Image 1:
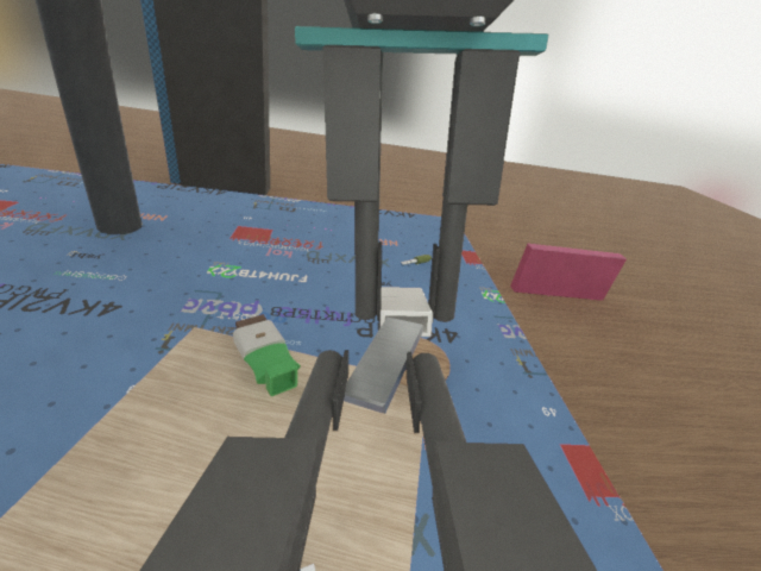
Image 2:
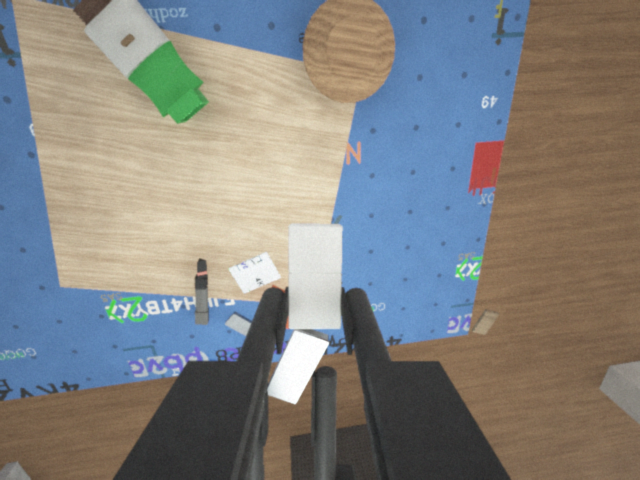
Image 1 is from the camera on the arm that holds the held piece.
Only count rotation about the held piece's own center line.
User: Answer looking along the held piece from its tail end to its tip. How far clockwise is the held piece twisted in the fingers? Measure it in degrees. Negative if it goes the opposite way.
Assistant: -4
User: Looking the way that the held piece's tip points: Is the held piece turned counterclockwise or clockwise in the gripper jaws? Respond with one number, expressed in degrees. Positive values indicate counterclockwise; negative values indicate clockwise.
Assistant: 4
